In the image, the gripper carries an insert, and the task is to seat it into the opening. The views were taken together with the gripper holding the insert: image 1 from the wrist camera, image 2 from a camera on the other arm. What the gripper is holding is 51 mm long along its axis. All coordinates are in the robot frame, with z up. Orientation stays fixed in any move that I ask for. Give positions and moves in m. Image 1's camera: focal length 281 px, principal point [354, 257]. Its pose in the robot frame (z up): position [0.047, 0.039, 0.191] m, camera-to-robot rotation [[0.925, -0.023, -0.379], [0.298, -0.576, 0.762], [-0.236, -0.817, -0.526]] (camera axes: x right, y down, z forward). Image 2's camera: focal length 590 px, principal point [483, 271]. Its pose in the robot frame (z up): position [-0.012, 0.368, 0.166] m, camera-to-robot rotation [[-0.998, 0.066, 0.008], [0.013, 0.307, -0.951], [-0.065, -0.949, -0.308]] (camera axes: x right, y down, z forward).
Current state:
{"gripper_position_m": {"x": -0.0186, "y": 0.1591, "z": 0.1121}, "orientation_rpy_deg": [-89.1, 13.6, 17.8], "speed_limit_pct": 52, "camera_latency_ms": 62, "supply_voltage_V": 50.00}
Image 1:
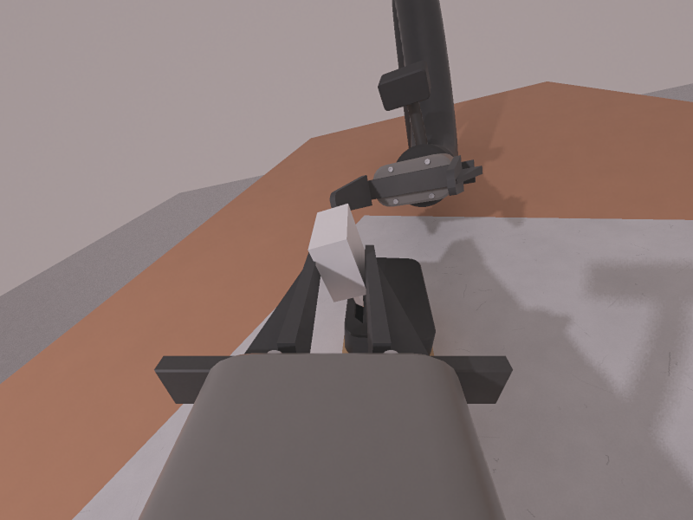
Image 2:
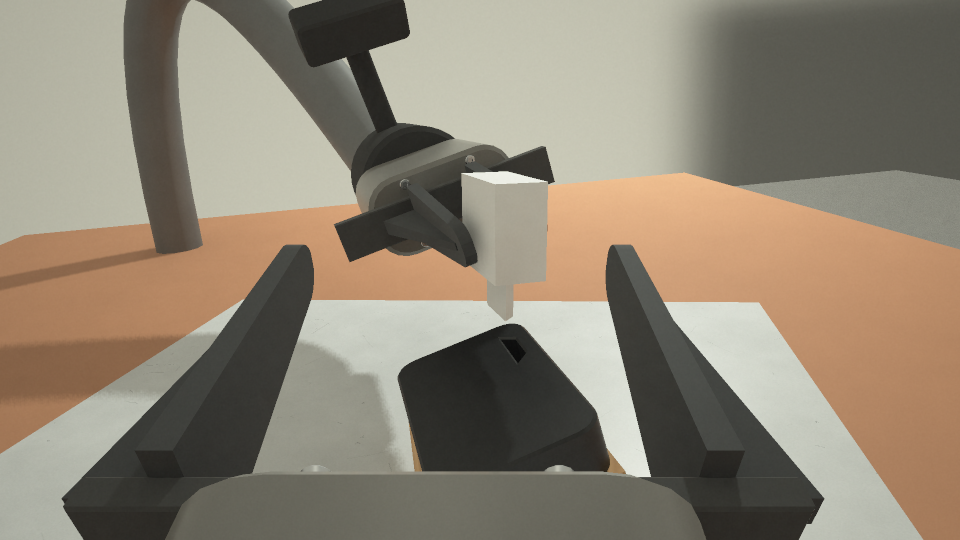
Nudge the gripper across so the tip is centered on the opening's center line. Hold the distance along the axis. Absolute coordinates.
{"x": -0.0194, "y": 0.1622, "z": 0.1121}
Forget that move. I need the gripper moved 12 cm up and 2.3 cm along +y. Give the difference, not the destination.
{"x": 0.0000, "y": 0.0230, "z": 0.1200}
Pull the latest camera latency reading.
62 ms
